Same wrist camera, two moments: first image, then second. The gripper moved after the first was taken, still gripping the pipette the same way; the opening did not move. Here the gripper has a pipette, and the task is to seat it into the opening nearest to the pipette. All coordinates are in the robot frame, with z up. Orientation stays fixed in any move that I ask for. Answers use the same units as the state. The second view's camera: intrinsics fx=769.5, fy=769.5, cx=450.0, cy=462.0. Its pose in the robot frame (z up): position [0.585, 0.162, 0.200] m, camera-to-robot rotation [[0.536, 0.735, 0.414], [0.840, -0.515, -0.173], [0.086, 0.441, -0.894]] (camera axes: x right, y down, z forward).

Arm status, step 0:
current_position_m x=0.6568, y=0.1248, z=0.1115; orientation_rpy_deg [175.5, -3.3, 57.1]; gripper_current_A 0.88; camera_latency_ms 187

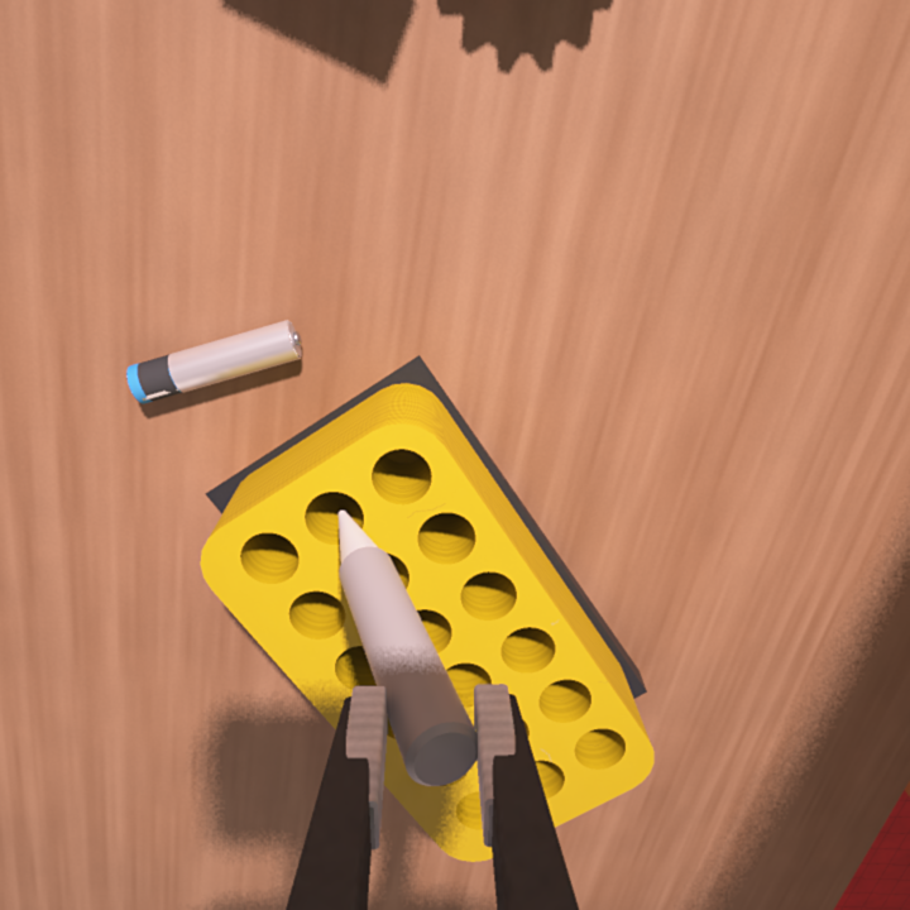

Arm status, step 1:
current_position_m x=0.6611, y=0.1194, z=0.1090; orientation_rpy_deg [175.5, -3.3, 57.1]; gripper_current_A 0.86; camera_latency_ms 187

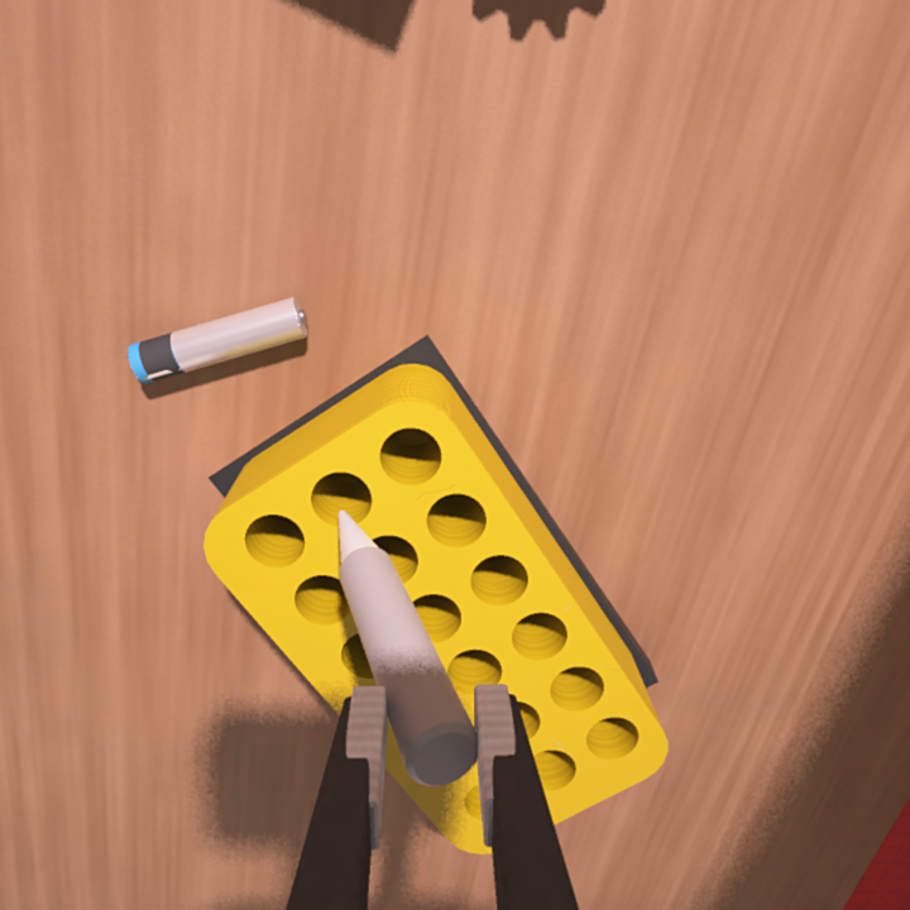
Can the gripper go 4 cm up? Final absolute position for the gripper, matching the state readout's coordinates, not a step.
x=0.6611, y=0.1194, z=0.1490
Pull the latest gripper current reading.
0.86 A
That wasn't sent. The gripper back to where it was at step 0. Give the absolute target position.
x=0.6568, y=0.1248, z=0.1115
